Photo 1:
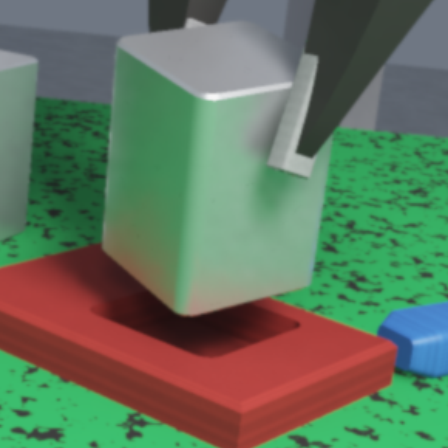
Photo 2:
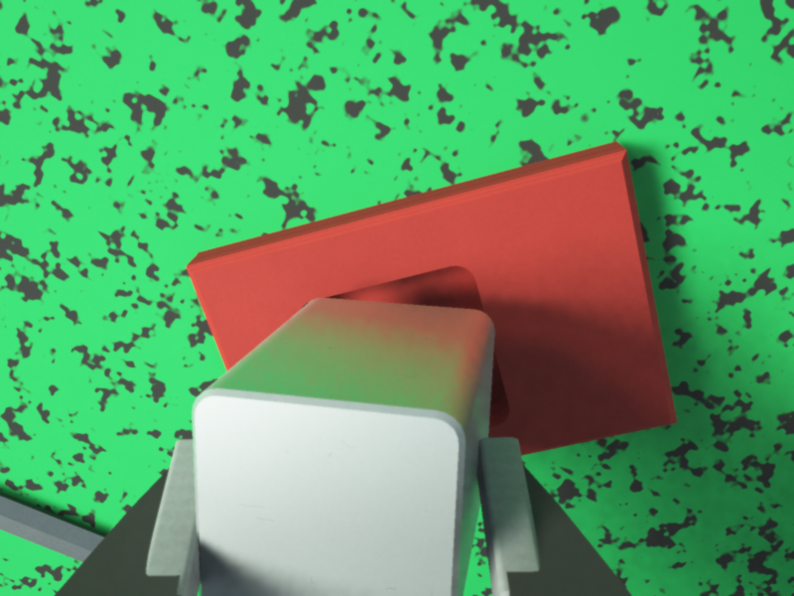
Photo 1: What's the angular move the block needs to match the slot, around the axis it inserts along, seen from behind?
17 degrees counterclockwise
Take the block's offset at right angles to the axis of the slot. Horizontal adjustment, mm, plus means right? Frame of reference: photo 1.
-0.8 mm
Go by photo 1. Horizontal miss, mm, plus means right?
0.8 mm
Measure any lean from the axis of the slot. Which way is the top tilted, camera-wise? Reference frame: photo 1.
Toward the camera.
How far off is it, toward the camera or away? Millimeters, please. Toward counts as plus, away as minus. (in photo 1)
+1.0 mm
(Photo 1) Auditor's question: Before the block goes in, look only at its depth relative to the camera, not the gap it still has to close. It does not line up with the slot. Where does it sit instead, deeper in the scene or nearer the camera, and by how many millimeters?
Nearer the camera, 1.0 mm
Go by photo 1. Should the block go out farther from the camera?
Yes
